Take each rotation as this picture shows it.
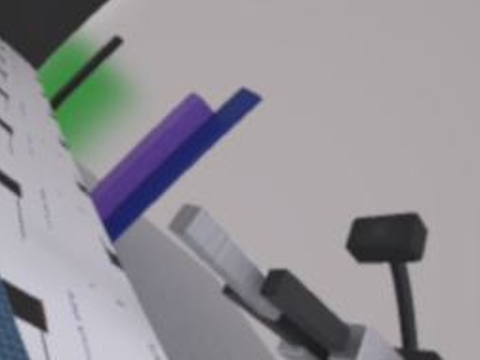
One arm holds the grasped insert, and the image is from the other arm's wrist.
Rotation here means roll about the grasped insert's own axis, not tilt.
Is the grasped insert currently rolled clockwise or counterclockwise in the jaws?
clockwise
